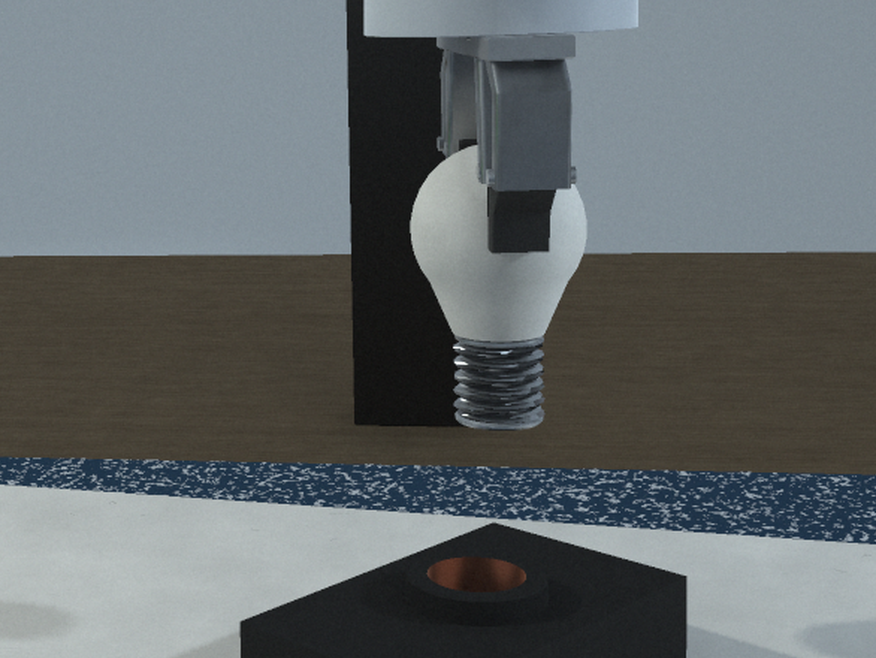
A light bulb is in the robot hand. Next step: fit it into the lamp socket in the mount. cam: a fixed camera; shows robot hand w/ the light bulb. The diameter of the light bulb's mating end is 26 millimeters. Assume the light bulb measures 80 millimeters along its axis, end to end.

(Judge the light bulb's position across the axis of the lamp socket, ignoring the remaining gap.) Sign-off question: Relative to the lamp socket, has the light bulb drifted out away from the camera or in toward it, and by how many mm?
Out away from the camera, 24 mm
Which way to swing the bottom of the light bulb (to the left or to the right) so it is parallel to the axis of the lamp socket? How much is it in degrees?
0°
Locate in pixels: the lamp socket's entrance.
[476, 574]
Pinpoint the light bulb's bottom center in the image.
[499, 419]
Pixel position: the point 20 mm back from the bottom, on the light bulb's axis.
[498, 352]
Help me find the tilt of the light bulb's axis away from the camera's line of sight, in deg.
75
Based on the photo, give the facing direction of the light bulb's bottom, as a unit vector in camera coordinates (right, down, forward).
[0.04, 0.99, 0.13]
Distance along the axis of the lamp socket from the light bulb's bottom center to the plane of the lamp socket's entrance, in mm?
38 mm
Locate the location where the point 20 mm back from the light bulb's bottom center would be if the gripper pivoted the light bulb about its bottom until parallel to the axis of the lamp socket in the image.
[498, 352]
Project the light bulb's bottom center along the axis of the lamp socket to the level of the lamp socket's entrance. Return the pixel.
[499, 546]
